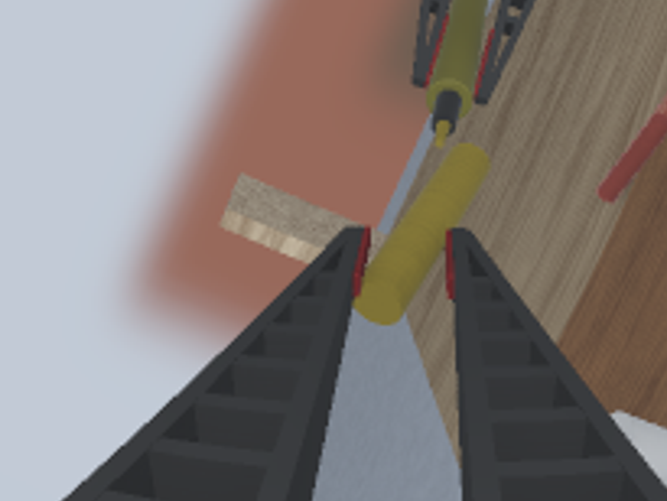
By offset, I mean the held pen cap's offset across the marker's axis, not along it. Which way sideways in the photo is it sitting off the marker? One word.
right

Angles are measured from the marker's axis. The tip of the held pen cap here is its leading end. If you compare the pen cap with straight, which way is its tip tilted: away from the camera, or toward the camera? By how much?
Toward the camera, 3 degrees

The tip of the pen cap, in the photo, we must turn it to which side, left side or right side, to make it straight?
left

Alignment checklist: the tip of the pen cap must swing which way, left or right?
left

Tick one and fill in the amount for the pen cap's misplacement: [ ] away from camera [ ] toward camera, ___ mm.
Toward camera, 3.4 mm

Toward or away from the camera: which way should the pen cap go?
Away from the camera
